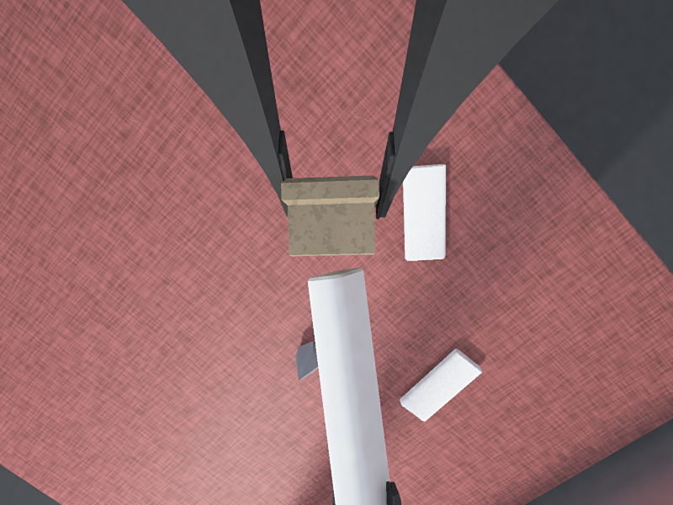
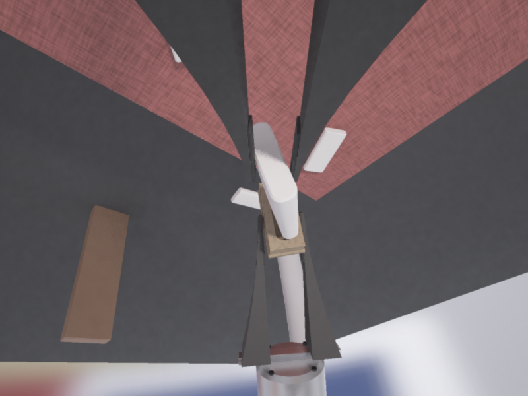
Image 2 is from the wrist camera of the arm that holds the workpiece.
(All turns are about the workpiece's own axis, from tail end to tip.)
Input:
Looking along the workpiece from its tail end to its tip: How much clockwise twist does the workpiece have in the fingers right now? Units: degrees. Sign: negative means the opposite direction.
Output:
-23

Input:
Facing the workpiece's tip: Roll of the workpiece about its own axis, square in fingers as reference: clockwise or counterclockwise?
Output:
clockwise

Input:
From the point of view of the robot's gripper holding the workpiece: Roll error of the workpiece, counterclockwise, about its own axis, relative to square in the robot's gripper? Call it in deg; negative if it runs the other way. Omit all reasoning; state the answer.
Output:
23
